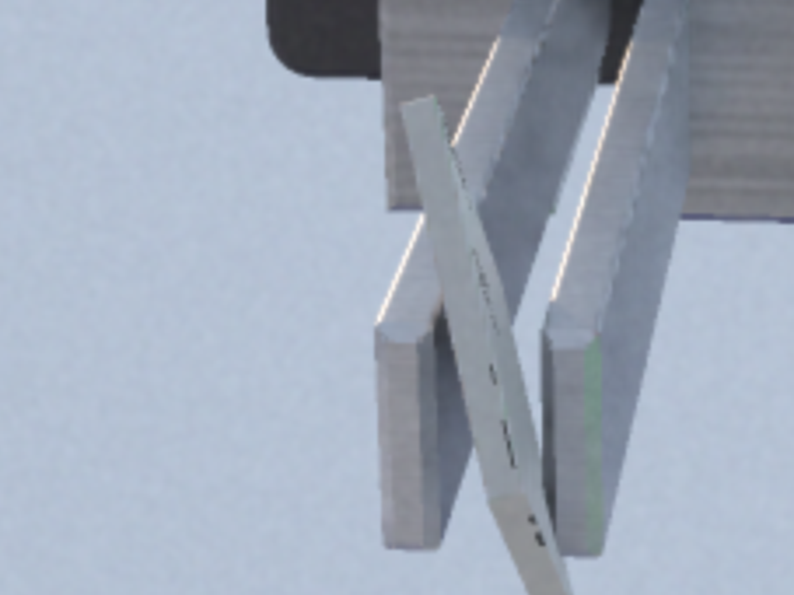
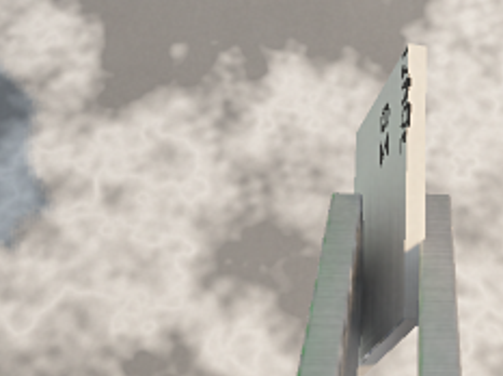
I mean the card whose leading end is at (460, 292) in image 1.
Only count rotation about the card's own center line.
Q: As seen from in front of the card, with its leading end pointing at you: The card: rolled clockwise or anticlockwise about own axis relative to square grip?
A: anticlockwise
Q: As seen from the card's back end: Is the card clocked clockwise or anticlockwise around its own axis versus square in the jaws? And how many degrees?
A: 17° clockwise
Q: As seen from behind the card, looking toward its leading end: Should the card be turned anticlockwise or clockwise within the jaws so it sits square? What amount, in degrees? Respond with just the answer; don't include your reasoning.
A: 17° anticlockwise
